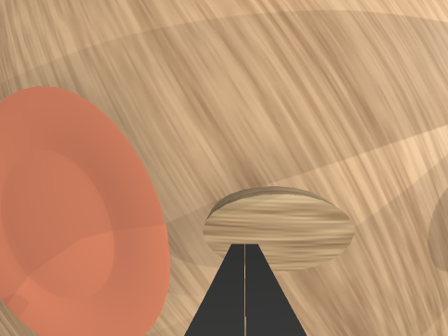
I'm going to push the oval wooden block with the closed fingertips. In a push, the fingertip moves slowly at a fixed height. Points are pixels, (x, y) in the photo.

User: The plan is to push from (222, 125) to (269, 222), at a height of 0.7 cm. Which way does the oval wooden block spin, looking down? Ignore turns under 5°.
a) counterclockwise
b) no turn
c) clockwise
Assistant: a
